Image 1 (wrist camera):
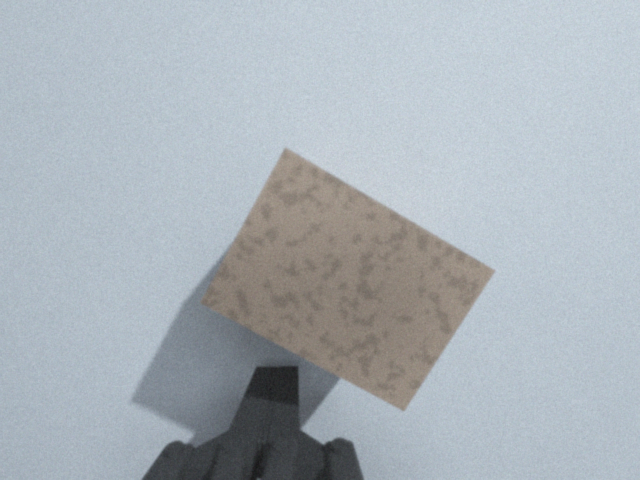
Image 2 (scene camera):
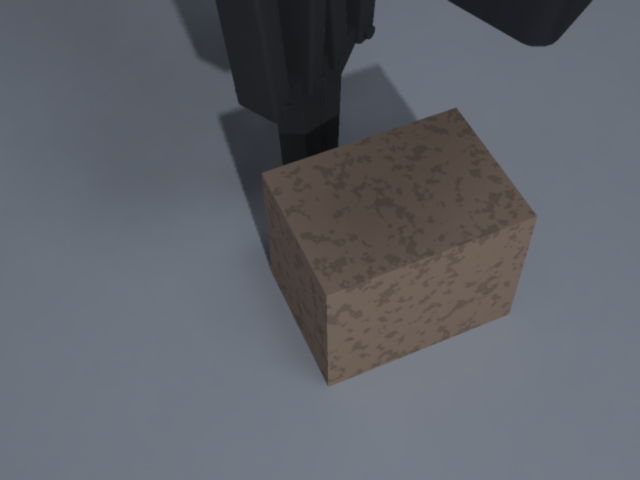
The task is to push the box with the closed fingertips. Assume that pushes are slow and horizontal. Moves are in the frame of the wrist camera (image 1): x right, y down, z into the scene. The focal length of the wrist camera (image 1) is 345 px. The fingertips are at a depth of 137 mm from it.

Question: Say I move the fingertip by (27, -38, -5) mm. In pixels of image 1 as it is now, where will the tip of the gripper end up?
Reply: (345, 287)

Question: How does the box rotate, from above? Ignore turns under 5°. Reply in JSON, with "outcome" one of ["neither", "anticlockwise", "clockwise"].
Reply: {"outcome": "anticlockwise"}

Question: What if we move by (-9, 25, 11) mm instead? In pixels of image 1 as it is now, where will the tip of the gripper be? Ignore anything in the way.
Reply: (260, 427)
